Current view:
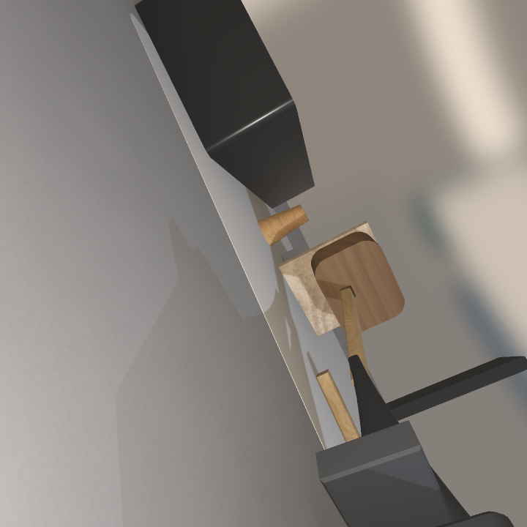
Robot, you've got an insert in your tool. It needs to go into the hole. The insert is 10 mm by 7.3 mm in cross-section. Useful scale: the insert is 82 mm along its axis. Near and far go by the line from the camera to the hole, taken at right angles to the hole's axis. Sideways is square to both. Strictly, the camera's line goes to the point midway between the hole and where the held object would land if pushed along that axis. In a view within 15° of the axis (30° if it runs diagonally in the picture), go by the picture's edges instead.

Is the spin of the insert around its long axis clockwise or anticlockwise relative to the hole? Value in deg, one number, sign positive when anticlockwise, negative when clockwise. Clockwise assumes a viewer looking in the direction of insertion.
-3
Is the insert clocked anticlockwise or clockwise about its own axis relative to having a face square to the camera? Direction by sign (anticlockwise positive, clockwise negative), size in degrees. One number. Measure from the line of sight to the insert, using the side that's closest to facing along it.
13
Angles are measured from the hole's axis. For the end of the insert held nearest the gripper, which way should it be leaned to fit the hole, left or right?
right
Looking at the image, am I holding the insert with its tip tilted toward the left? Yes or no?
No
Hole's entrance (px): (348, 293)
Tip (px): (347, 295)
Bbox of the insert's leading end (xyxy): [339, 287, 355, 303]
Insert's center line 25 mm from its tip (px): (350, 316)
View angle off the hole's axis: 29 degrees
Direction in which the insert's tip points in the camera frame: [0.13, -0.41, 0.90]
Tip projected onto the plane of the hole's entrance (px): (346, 293)
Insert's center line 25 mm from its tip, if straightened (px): (356, 313)
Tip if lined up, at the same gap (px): (348, 294)
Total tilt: 9 degrees
